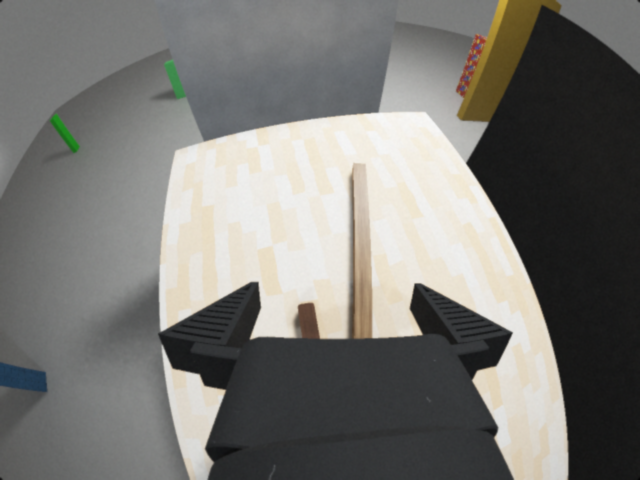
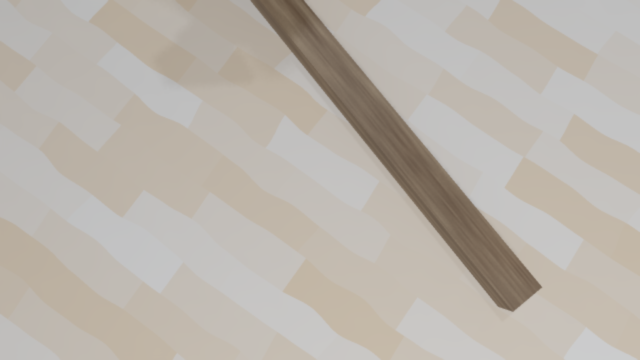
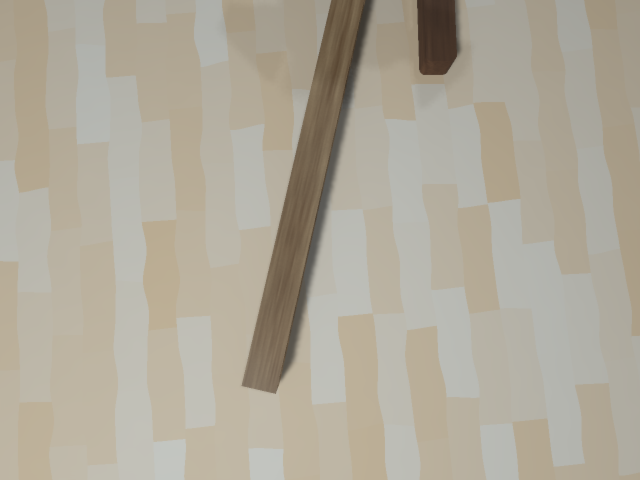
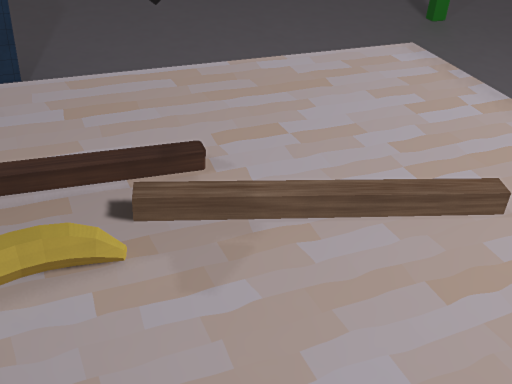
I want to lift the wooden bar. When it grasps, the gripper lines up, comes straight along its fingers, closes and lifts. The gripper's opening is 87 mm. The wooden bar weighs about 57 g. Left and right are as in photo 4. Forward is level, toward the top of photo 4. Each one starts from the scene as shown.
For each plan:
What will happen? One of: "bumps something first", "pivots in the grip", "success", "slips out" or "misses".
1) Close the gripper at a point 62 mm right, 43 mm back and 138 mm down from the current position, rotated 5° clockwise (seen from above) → success
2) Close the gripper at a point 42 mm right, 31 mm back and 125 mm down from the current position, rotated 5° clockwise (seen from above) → slips out
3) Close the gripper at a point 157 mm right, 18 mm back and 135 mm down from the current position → success
